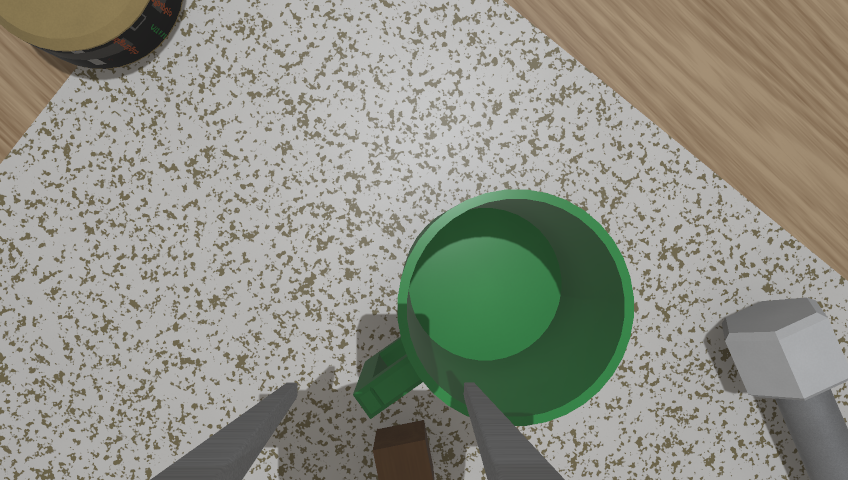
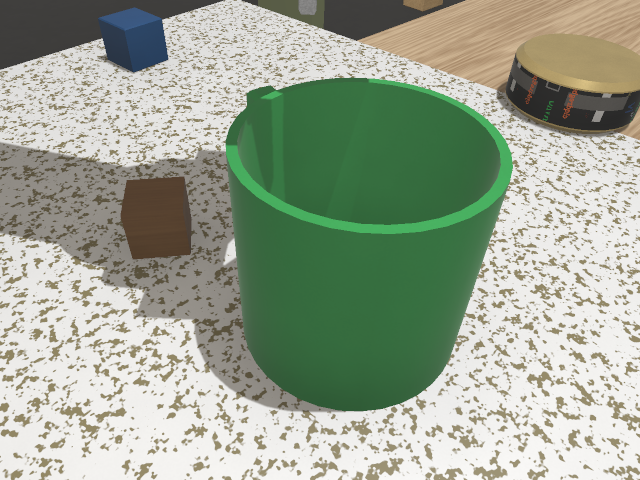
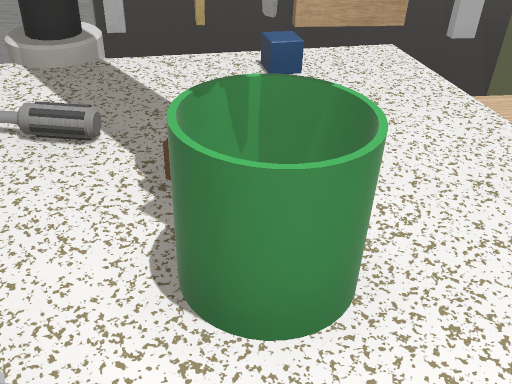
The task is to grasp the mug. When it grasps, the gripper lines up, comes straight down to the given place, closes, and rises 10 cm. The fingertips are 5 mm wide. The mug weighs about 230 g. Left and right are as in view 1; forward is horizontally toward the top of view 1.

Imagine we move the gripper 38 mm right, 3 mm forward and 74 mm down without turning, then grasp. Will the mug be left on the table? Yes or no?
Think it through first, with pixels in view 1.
Open fingertips: (420, 330) and (532, 330)
Their height above the table: 41 mm
Way in: a finger hits the mug at (416, 348).
Answer: Yes

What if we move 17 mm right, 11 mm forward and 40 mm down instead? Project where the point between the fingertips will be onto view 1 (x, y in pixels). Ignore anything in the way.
(432, 329)

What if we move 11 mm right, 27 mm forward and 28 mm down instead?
(415, 289)

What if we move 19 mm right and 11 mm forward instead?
(441, 355)

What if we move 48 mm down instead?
(388, 352)
